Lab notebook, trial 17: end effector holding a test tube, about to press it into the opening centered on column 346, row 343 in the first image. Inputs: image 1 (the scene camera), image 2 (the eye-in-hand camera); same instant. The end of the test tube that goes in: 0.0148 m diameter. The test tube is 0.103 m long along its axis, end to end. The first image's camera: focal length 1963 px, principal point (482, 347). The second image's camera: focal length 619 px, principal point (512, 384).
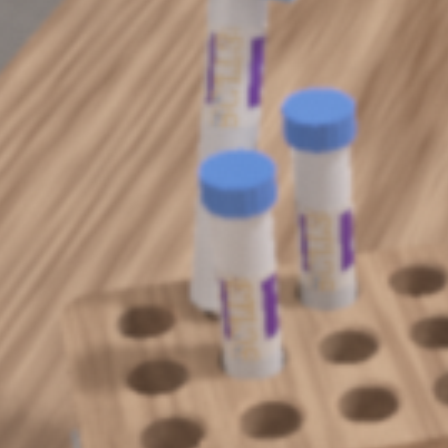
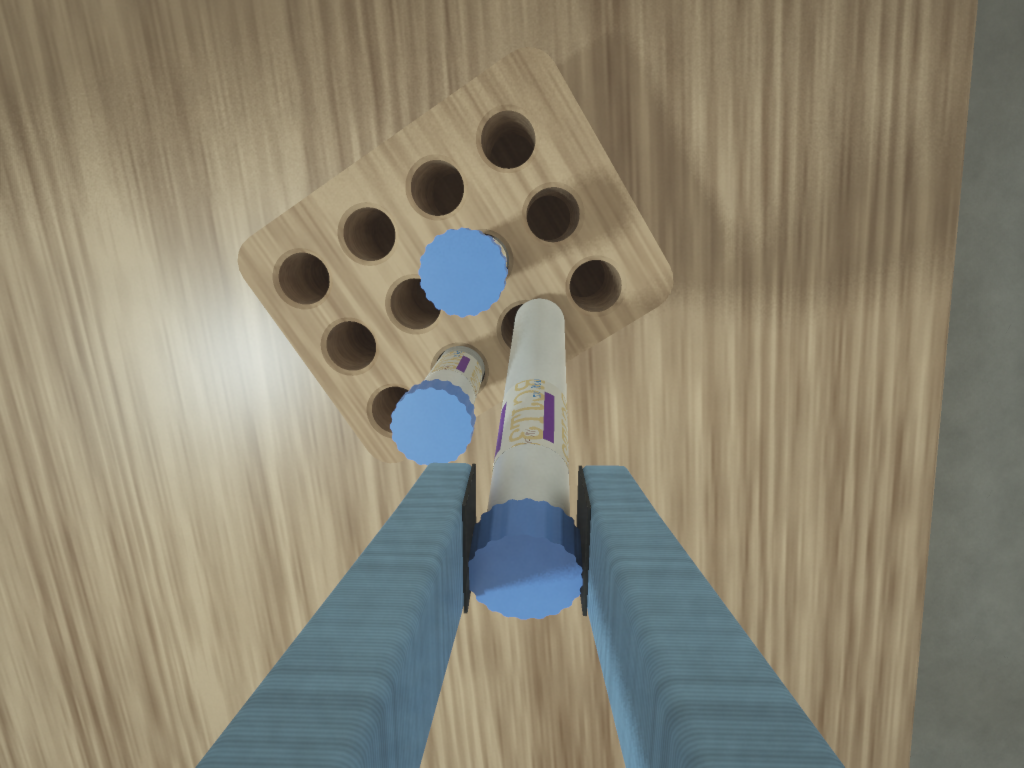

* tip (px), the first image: (218, 302)
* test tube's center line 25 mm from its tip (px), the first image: (224, 214)
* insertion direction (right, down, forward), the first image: [0.00, 0.80, 0.60]
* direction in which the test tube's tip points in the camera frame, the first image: [-0.11, 0.91, 0.39]
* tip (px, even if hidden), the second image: (539, 320)
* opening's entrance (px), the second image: (415, 304)
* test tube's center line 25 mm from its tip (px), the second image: (537, 357)
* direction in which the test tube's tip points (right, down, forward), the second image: [0.06, -0.48, 0.87]
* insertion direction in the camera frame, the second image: [0.03, -0.24, 0.97]
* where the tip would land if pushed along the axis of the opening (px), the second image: (539, 319)
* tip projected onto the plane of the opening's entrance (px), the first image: (219, 308)
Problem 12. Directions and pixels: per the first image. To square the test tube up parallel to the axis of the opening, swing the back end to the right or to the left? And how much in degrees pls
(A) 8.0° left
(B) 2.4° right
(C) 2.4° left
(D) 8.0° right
A
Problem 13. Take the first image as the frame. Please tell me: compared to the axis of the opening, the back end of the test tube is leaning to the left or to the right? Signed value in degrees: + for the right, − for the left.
8.0
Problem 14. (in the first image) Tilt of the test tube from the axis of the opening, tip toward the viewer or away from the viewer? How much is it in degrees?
13.0° toward
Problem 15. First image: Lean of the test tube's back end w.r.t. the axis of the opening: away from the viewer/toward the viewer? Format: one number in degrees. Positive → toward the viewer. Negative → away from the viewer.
-13.0
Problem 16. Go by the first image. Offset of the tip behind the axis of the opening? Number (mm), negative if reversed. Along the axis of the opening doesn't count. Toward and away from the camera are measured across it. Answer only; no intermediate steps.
20
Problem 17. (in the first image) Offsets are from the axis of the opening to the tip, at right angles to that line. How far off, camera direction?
20 mm too far from the camera.
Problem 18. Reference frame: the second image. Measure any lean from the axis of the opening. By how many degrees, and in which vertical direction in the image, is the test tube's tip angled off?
15.1° up
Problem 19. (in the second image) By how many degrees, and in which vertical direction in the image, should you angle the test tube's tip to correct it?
15.1° down
